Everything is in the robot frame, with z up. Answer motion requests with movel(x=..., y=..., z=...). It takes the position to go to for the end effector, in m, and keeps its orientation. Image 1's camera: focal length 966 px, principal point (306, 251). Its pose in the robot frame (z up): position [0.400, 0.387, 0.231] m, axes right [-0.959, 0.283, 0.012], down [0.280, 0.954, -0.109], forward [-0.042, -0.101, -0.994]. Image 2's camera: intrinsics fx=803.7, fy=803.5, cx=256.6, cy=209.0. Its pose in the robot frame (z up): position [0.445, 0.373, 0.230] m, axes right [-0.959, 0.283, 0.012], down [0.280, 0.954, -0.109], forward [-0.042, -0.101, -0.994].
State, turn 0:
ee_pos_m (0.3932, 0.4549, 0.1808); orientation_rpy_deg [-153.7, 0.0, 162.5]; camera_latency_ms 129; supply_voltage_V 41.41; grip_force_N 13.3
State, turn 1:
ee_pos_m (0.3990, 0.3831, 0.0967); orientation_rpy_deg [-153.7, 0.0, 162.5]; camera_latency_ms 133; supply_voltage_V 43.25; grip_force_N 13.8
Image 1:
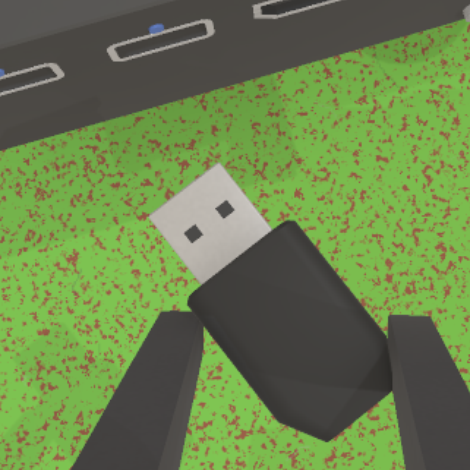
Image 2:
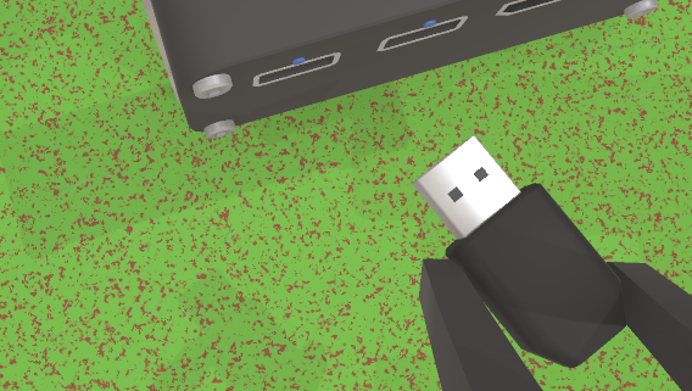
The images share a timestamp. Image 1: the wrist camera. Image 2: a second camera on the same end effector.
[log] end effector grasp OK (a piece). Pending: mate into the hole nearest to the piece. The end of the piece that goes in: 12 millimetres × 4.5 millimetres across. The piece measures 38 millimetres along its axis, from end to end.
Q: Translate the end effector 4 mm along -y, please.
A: movel(x=0.3990, y=0.3791, z=0.0967)
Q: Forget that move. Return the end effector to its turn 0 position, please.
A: movel(x=0.3932, y=0.4549, z=0.1808)
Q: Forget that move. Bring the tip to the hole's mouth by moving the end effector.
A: movel(x=0.3964, y=0.3627, z=0.0985)
